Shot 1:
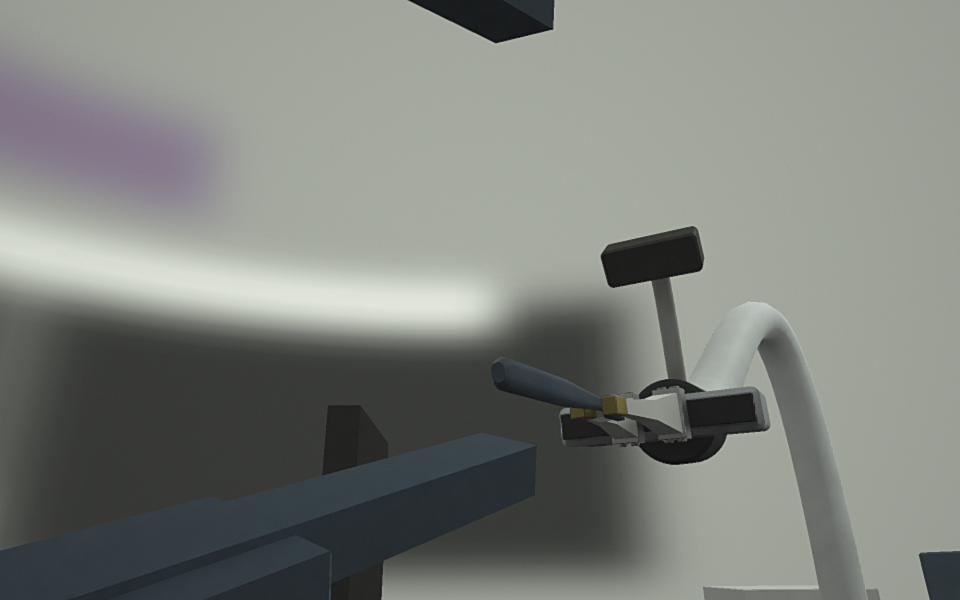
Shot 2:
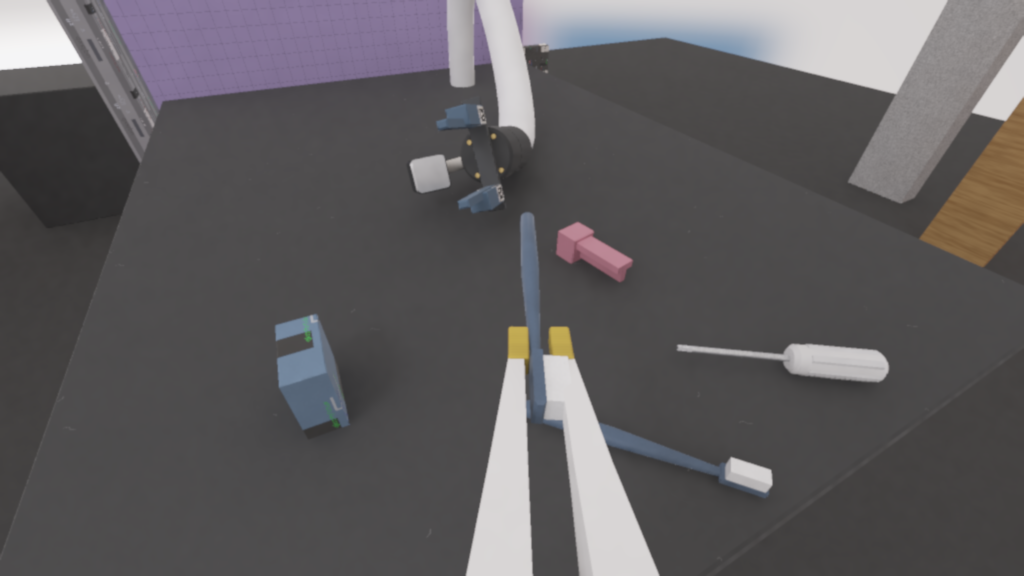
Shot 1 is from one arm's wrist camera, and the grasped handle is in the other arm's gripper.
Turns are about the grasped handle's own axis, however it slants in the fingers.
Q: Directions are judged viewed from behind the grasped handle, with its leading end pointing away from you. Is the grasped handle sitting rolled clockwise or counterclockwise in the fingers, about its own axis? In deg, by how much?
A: 4.4 deg clockwise
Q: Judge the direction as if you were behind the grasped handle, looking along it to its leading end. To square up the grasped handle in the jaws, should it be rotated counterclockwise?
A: Yes
